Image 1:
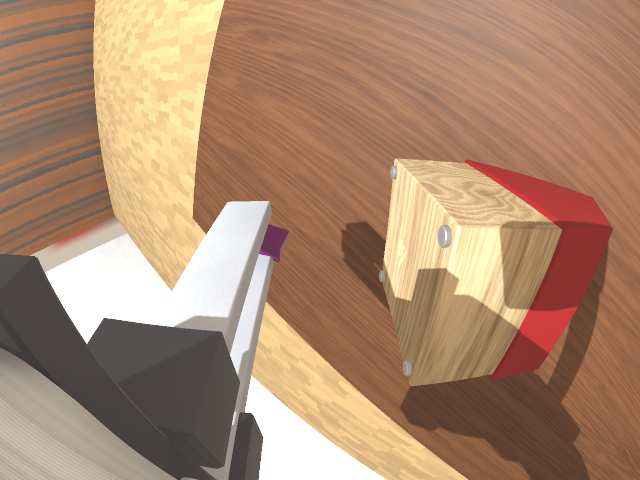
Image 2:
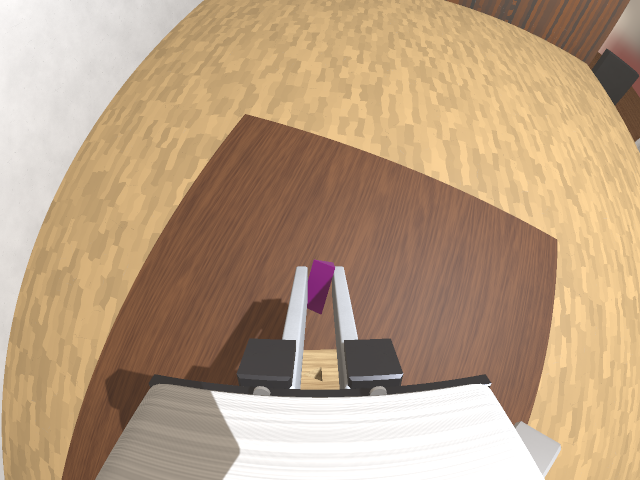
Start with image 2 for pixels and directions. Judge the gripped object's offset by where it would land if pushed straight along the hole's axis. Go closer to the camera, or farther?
Closer.
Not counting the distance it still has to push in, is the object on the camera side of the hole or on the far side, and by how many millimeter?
On the far side, 4.2 mm.
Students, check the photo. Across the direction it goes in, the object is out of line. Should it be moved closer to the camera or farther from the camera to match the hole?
Closer
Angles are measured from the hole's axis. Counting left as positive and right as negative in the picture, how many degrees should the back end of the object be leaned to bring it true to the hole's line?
15.6°
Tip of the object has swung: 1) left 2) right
1
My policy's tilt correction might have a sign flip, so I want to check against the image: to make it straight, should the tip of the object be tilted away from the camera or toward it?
The tip should be tilted away from the camera.
